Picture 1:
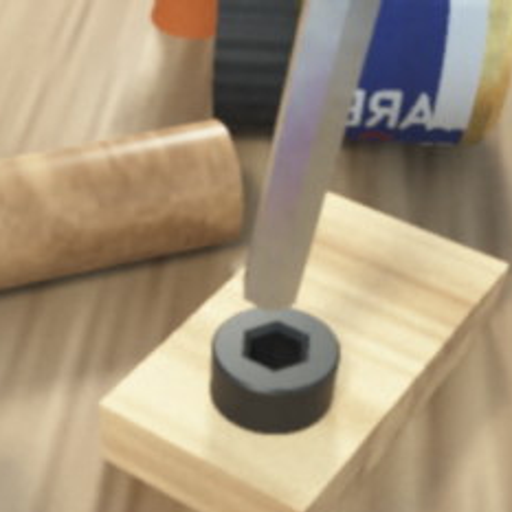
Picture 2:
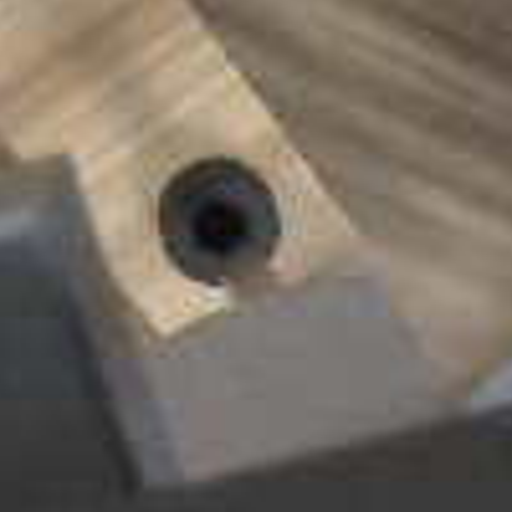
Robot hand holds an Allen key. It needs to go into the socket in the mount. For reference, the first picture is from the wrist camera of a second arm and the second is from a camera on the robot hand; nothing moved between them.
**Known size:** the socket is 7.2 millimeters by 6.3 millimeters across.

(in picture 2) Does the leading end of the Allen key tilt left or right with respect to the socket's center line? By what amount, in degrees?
5° left
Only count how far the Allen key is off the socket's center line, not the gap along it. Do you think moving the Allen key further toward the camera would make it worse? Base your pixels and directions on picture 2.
No
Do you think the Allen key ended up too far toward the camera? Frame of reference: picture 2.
No
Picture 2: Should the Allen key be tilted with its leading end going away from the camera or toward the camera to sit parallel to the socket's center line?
Toward
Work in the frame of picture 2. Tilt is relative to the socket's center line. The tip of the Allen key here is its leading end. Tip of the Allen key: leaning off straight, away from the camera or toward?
Away
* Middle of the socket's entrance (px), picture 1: [276, 345]
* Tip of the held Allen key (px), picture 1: [268, 294]
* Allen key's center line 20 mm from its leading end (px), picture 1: [308, 133]
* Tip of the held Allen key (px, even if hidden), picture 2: [244, 277]
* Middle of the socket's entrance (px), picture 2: [221, 231]
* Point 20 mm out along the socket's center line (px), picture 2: [237, 286]
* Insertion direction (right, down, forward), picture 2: [-0.14, -0.21, 0.97]
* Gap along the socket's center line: 9.9 mm
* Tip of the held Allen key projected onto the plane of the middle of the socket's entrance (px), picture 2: [236, 250]
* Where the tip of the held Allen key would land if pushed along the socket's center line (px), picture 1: [261, 361]
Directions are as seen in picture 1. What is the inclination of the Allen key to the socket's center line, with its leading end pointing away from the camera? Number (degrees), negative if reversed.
1
